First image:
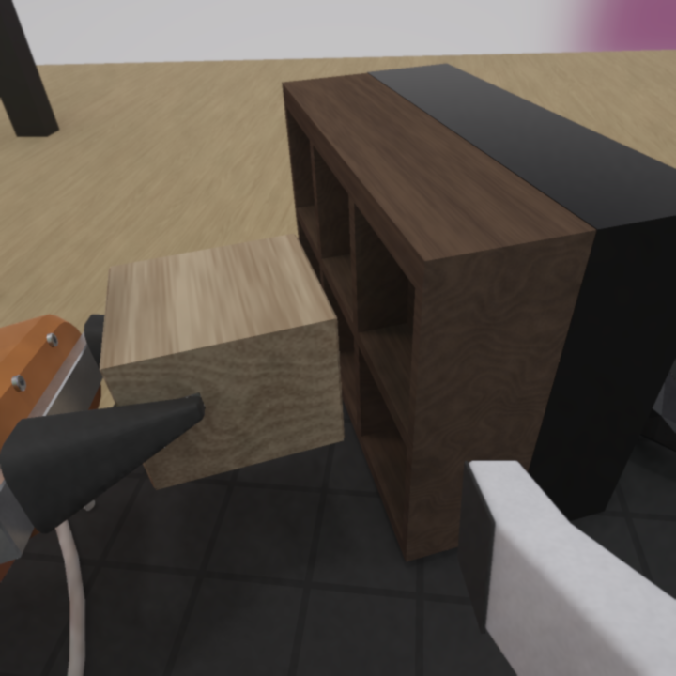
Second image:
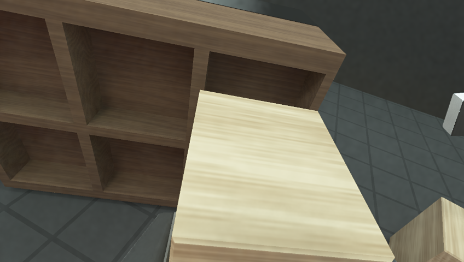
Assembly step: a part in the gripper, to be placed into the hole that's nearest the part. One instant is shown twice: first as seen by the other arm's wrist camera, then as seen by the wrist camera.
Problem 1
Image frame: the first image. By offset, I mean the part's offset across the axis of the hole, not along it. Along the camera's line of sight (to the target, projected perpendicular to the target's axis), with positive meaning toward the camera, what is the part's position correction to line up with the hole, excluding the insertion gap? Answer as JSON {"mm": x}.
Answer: {"mm": 7.4}
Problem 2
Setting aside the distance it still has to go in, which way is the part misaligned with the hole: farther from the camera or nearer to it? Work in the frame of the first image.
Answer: Farther
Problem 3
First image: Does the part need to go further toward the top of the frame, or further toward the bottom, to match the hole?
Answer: Further toward the top
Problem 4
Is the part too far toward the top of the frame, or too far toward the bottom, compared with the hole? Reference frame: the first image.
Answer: Too far toward the bottom
